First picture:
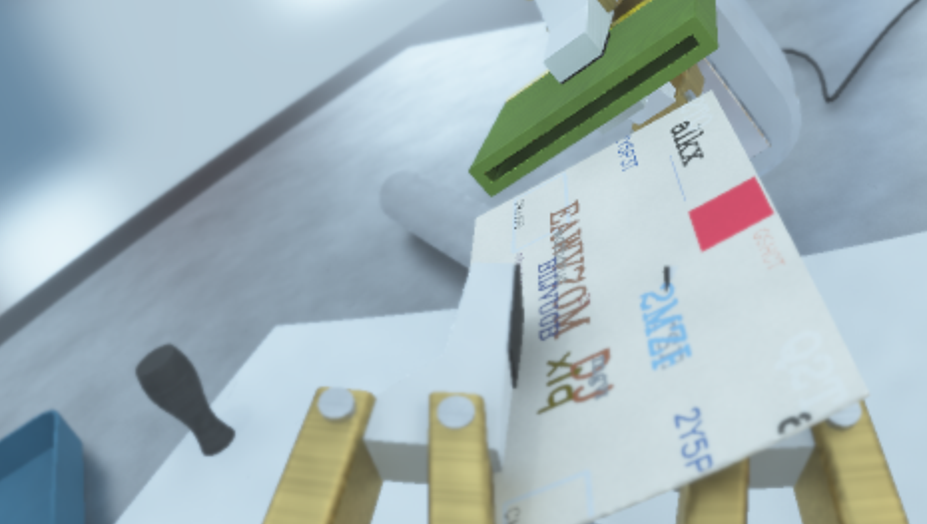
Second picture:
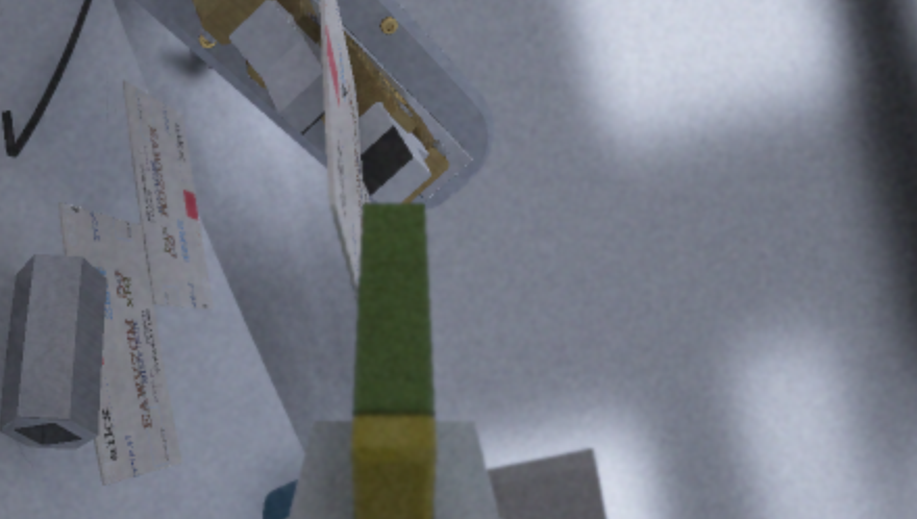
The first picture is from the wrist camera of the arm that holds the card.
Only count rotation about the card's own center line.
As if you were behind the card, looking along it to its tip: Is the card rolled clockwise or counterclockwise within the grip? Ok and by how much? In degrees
counterclockwise, 30.4°

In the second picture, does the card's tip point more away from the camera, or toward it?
toward

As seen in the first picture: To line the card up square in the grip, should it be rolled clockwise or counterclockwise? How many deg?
clockwise, 30.4°

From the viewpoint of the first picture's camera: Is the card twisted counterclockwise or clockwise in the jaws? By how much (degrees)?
counterclockwise, 30.4°

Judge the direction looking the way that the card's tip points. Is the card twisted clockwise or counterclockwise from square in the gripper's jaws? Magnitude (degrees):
counterclockwise, 30.4°
